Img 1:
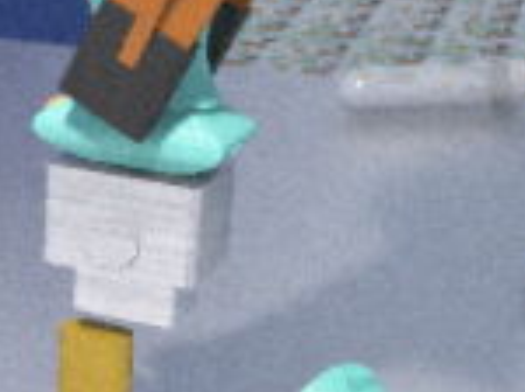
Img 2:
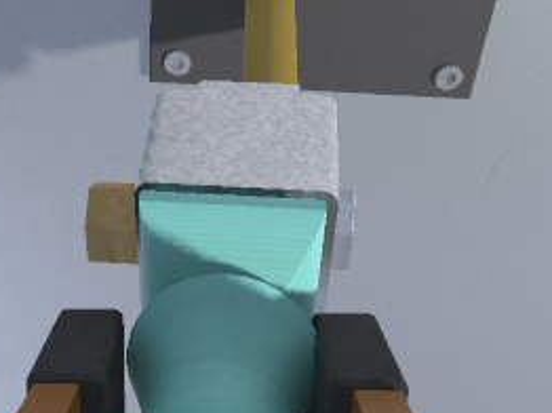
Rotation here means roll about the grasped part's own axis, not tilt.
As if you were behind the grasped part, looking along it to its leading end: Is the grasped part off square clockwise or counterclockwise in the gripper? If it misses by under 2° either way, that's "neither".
neither

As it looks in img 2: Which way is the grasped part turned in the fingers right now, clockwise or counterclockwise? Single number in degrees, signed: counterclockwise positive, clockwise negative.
0.0
